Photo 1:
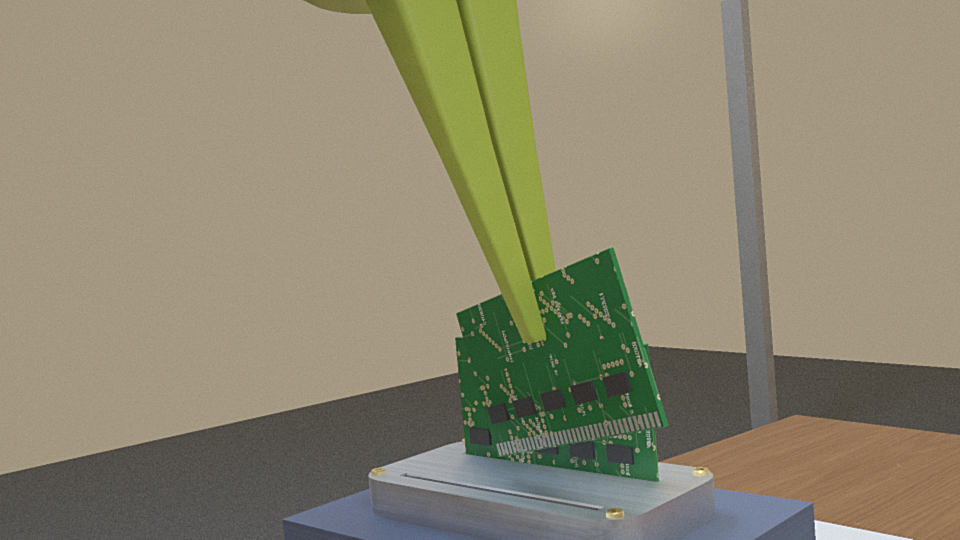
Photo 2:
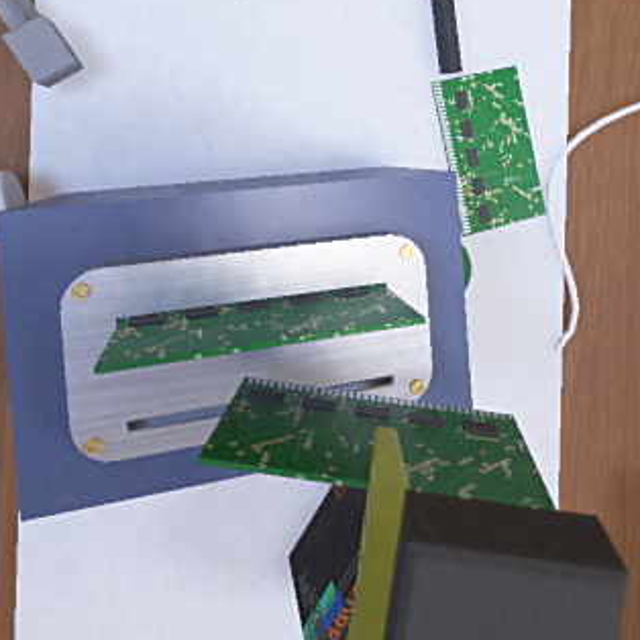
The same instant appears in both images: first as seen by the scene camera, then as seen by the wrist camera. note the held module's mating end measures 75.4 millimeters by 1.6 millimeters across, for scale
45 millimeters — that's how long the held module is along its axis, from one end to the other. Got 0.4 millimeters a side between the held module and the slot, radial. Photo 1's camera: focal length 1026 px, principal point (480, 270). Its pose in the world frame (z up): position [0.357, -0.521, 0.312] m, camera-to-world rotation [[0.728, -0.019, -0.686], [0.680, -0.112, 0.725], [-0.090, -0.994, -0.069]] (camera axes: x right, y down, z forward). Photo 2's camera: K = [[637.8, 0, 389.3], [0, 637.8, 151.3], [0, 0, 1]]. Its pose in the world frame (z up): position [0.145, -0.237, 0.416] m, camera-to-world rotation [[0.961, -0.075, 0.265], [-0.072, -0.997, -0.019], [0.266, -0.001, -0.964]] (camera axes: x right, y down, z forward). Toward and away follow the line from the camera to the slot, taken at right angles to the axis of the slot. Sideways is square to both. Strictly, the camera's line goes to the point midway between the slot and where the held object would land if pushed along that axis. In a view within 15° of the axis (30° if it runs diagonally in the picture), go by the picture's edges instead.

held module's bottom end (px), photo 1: (573, 443)
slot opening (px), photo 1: (493, 489)
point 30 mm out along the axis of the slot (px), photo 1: (483, 387)
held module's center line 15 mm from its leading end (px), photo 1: (557, 389)
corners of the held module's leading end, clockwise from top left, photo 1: (500, 456), (504, 455), (664, 426), (659, 428)
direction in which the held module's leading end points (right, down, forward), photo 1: [0.28, 0.95, -0.11]
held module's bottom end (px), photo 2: (379, 398)
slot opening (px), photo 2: (266, 402)
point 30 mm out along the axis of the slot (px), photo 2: (276, 448)
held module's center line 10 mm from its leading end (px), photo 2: (378, 413)
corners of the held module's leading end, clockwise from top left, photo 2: (251, 377), (507, 413), (506, 419), (250, 382)
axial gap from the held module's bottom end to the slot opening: 16.2 mm
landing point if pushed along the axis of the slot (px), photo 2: (365, 378)
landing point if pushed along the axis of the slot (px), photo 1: (578, 501)
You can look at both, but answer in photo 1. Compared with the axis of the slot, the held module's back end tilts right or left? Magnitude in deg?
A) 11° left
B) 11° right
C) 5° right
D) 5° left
A
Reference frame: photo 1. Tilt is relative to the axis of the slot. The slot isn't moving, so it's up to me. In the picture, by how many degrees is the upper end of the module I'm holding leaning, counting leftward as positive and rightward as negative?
11°
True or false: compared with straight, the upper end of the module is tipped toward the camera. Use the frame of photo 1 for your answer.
False
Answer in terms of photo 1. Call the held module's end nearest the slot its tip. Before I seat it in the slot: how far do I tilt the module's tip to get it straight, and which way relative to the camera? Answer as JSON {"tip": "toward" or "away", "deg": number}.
{"tip": "away", "deg": 10}
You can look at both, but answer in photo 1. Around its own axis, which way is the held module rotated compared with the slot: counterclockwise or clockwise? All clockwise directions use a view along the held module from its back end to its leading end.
clockwise
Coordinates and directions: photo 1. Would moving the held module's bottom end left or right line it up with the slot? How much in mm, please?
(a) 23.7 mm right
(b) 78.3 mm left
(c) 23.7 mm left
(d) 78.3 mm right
c
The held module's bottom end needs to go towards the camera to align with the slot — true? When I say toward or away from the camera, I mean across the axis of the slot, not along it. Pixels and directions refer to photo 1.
no
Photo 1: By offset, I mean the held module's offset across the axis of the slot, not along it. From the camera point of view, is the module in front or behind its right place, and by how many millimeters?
In front, 18.1 mm
